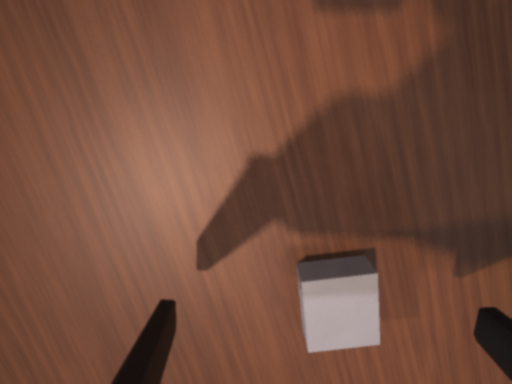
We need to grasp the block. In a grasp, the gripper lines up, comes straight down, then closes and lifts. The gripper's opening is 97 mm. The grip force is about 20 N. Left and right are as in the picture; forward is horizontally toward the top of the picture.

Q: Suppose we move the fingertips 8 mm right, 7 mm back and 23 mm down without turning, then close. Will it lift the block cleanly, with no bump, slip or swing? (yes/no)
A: yes
